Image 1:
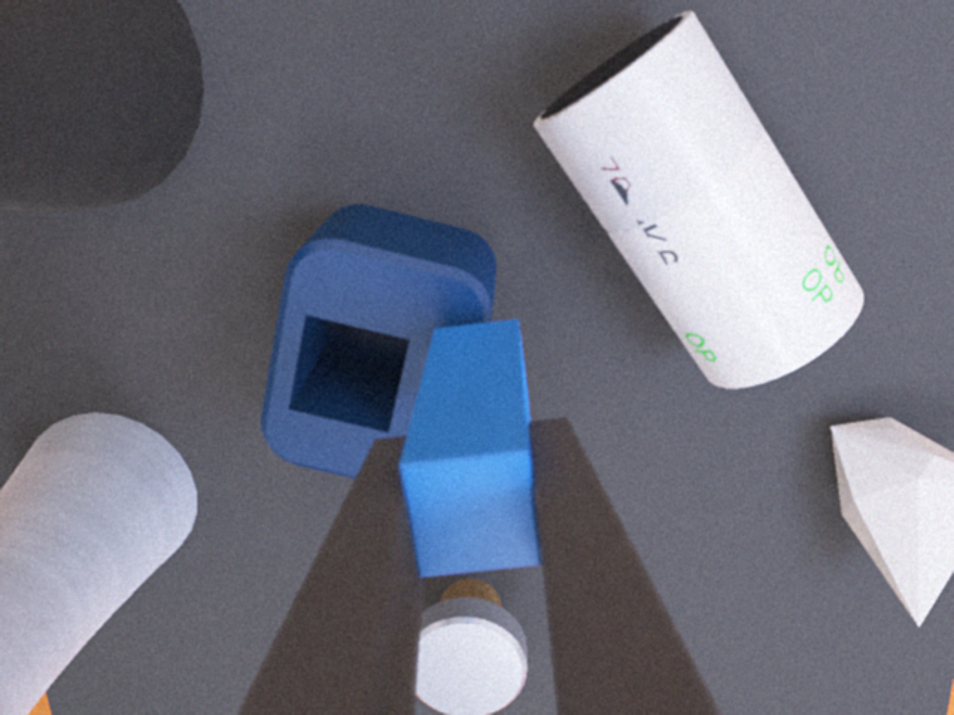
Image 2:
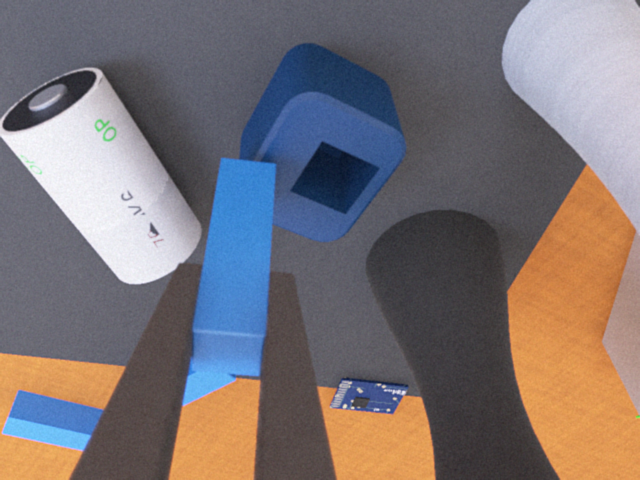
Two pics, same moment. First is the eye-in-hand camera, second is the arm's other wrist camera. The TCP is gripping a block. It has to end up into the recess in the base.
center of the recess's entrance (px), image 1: [348, 375]
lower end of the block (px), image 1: [481, 363]
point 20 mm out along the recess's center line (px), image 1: [326, 420]
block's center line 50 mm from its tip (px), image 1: [474, 484]
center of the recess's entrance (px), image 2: [334, 179]
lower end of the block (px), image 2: [246, 181]
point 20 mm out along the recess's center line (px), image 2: [339, 223]
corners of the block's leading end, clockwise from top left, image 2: [221, 156], [275, 163], [270, 203], [219, 198]
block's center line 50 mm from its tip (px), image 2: [230, 322]
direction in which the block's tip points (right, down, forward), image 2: [-0.02, -0.69, 0.72]
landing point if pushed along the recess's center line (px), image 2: [247, 173]
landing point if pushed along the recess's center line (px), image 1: [482, 356]
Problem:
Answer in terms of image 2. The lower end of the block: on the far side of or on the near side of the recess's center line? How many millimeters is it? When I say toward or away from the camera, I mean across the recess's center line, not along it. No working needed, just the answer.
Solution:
near side, 2.6 mm
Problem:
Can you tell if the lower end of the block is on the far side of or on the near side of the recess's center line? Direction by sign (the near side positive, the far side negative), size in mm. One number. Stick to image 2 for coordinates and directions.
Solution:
2.6
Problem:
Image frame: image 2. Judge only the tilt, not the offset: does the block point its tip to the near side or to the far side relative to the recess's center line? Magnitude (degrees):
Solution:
near side, 3°
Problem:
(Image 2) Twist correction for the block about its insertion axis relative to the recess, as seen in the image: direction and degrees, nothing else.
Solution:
clockwise 21°
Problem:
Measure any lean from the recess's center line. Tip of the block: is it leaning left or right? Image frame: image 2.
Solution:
Right.
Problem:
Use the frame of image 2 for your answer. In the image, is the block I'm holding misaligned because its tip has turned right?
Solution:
Yes
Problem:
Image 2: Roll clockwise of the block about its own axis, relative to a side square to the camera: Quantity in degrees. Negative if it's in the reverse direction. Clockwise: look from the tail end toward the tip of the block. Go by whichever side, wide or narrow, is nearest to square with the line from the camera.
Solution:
-1
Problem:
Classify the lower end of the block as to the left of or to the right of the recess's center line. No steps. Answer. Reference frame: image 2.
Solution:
left
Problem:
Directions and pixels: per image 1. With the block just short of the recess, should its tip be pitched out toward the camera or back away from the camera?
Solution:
Out toward the camera
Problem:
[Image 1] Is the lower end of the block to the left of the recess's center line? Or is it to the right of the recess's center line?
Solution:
right
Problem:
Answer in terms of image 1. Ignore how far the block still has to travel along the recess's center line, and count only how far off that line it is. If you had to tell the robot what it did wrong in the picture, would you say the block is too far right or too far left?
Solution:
I'd say it's too far right.
